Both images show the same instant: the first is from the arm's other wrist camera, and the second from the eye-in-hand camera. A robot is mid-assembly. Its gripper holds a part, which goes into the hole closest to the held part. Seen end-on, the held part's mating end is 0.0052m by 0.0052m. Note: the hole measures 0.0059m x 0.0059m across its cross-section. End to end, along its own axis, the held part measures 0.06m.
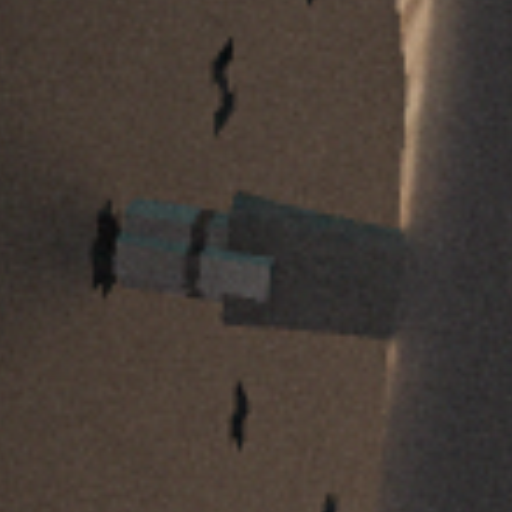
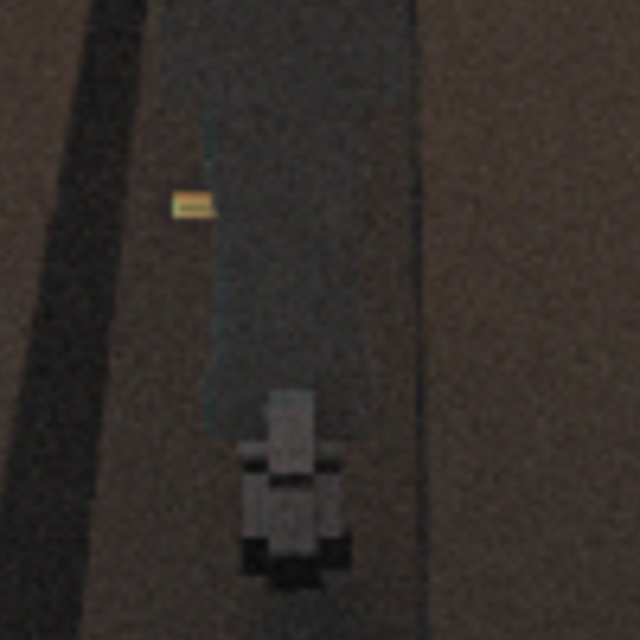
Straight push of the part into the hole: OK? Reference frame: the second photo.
Not yet. Tilt the part's tail end 6 degrees left, pivoting on its leading end. Move the part 0.001 m to the near side. Then slide it straight in.
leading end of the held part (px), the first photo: (126, 241)
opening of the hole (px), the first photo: (106, 249)
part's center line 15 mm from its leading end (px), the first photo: (363, 280)
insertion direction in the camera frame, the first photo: [-1.00, -0.07, -0.03]
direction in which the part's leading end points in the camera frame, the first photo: [-0.98, -0.16, -0.08]
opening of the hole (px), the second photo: (295, 552)
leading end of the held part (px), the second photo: (293, 523)
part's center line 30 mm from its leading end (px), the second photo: (286, 34)
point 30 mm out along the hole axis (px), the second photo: (220, 68)
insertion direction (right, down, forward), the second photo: [0.11, 0.90, 0.43]
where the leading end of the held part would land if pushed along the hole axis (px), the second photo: (295, 536)
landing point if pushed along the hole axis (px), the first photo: (112, 240)
